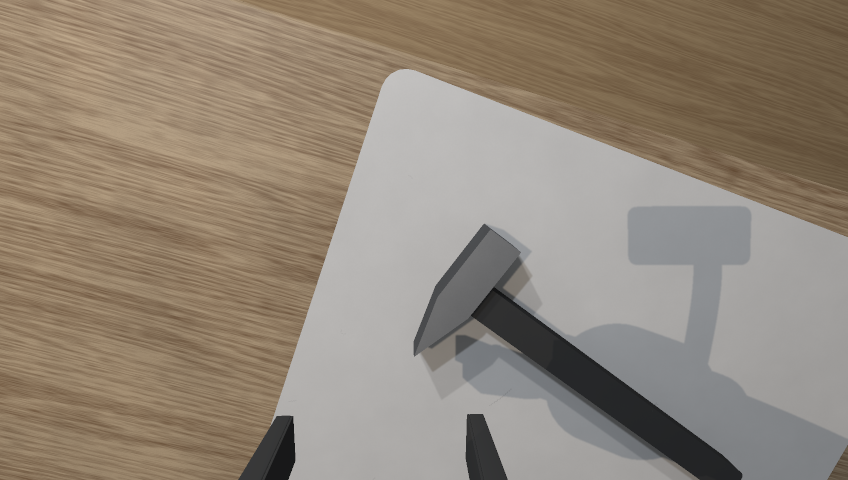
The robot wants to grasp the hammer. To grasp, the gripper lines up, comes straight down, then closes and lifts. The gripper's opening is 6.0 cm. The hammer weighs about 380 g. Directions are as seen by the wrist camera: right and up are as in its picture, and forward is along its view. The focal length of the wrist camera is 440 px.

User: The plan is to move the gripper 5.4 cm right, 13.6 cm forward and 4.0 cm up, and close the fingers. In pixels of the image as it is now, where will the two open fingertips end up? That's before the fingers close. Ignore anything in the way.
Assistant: (437, 284) and (527, 284)

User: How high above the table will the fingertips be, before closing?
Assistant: 0.5 cm

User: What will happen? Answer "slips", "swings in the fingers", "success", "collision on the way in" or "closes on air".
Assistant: collision on the way in

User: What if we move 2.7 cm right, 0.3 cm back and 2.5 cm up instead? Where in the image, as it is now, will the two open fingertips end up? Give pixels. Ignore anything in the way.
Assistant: (371, 368) and (546, 367)

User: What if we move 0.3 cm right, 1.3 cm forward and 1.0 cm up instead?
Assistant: (311, 396) and (469, 394)

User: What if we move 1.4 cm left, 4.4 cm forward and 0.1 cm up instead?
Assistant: (292, 391) and (425, 390)
